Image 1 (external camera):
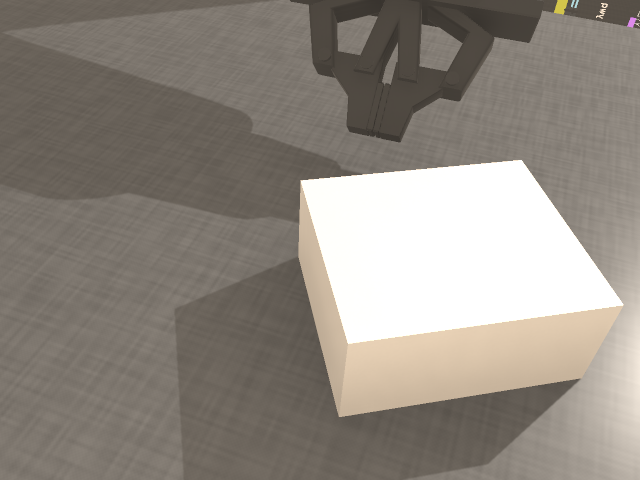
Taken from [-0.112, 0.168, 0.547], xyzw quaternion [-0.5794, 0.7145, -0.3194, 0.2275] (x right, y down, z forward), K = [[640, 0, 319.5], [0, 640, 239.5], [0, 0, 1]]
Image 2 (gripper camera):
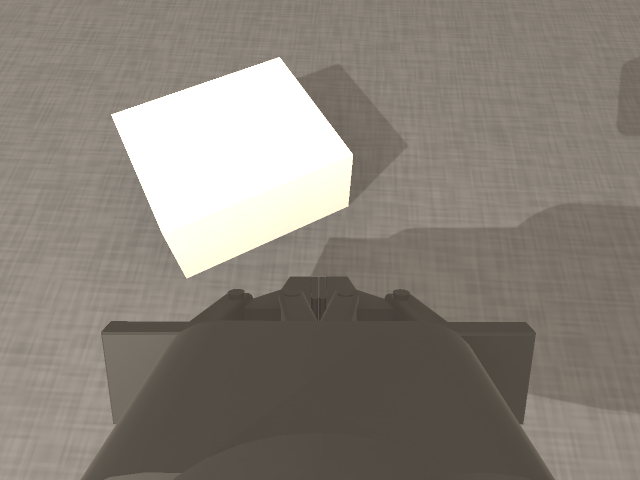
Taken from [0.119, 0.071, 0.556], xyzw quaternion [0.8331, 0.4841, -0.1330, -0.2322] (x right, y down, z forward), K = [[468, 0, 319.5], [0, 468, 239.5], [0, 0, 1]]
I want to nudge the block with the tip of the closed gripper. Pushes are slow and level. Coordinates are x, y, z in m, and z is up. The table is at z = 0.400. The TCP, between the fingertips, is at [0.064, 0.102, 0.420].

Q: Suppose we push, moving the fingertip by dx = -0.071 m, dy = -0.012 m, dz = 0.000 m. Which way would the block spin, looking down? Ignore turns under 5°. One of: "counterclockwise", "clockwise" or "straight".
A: clockwise

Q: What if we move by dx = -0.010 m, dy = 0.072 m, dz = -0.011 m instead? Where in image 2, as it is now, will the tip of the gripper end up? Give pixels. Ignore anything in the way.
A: [467, 197]

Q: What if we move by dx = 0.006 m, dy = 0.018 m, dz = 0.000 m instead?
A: [375, 280]
